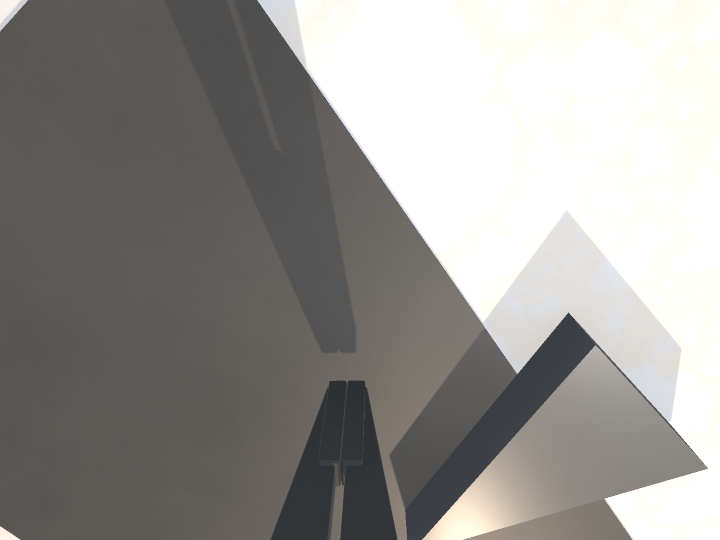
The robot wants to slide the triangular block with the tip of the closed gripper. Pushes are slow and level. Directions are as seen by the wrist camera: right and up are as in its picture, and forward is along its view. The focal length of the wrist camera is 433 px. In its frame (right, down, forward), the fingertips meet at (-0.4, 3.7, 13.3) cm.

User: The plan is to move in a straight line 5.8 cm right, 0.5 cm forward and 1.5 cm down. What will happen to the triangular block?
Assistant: It slides along with almost no turn.
